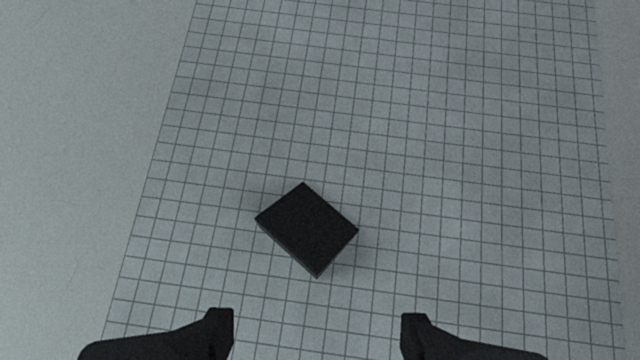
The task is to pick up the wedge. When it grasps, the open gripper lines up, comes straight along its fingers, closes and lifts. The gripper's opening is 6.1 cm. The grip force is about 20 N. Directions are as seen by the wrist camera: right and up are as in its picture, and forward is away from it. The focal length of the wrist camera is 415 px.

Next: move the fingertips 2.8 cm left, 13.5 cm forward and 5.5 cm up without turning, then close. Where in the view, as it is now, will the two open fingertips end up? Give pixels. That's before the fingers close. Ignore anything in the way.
(233, 178) and (321, 180)

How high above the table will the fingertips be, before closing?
2.5 cm

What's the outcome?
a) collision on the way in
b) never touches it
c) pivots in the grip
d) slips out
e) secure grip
b

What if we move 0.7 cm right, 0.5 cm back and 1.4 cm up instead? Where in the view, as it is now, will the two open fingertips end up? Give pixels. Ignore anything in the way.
(251, 292) and (423, 297)

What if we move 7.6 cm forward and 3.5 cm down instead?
(262, 341) and (373, 344)
